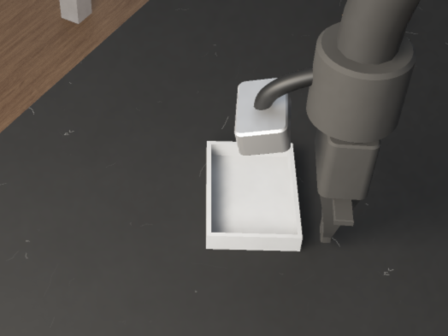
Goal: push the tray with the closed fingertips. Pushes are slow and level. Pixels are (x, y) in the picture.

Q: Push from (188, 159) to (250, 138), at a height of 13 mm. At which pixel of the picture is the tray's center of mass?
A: (251, 196)

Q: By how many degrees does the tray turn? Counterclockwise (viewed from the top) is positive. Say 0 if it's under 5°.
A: -31
